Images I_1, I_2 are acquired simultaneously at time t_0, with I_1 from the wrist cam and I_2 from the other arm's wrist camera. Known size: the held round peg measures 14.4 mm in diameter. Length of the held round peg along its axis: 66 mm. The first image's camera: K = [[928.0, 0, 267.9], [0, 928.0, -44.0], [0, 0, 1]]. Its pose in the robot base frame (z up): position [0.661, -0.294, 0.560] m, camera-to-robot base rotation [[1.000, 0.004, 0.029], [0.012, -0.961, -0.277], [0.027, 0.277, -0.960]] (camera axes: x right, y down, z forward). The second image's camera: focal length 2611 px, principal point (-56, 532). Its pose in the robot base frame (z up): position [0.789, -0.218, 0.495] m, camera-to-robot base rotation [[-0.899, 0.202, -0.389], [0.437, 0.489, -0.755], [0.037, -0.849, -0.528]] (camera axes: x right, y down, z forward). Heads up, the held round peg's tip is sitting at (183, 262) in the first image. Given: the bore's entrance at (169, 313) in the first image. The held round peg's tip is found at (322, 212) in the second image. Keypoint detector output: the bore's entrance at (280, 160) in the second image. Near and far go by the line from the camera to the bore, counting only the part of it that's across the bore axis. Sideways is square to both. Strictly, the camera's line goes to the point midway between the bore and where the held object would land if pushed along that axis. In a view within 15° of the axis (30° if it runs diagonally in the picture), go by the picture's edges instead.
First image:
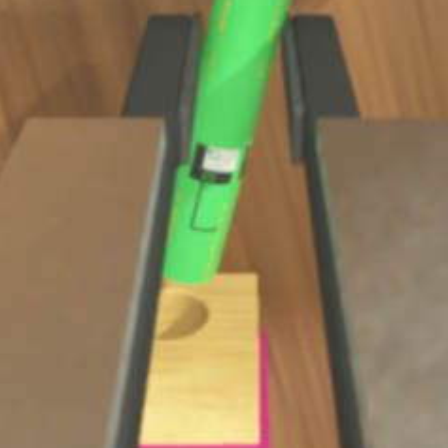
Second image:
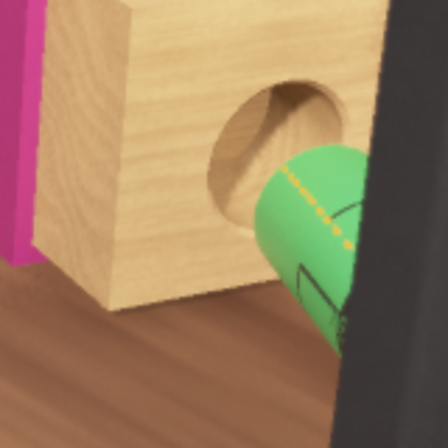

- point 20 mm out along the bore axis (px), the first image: (168, 232)
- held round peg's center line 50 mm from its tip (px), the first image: (238, 51)
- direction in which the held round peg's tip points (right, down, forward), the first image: [-0.24, 0.93, 0.28]
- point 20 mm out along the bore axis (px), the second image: (390, 238)
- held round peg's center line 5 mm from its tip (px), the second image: (340, 233)
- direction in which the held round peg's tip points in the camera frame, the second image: [-0.22, -0.51, 0.83]
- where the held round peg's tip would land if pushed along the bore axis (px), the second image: (254, 163)
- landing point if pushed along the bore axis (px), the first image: (184, 313)
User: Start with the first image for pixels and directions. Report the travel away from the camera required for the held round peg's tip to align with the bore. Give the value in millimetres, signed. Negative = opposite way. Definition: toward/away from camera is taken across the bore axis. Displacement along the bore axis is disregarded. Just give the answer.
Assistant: 0.4
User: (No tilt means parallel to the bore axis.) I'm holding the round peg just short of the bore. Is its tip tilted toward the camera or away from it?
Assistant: Away from the camera.
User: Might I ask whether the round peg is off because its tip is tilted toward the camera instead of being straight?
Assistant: No
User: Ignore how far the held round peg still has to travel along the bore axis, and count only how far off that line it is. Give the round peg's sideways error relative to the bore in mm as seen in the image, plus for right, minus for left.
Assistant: +3.1 mm
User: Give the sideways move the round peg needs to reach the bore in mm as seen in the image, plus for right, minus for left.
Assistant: -3.1 mm
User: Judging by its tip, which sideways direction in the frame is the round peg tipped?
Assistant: Left
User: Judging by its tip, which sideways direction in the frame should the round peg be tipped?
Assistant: Right
